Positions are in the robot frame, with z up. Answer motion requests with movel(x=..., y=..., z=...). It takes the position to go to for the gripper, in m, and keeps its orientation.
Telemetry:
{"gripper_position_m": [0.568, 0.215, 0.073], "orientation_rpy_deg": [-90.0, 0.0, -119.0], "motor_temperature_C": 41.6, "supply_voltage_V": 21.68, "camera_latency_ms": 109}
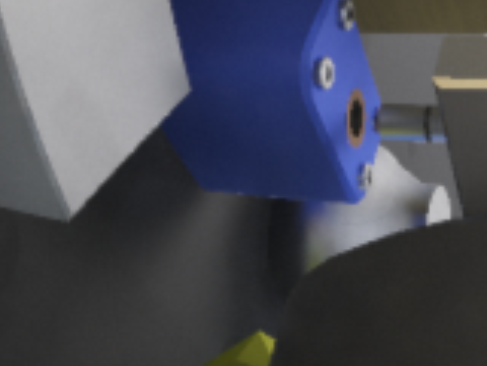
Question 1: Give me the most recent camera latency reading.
109 ms
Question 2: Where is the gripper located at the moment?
[0.568, 0.215, 0.073]
